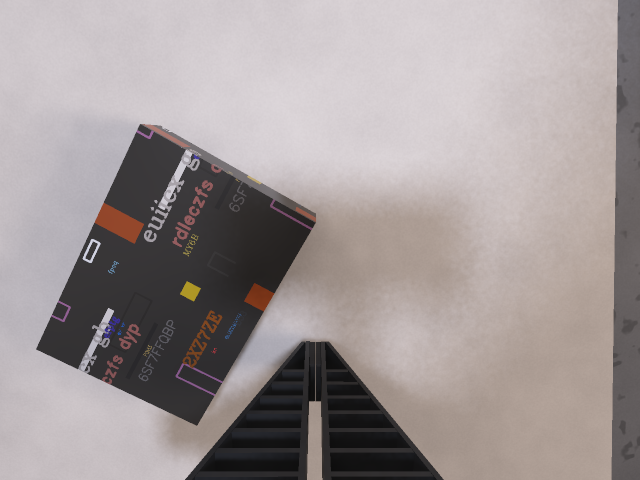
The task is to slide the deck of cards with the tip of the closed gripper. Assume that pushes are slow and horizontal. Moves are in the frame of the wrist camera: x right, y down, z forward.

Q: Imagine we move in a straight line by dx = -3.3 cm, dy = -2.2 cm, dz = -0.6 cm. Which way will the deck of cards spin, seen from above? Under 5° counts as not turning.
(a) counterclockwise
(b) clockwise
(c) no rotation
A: c

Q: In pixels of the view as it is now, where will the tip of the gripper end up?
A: [227, 303]

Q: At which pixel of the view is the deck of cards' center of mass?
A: [179, 279]

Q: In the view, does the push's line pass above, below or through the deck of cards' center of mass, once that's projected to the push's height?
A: Through it
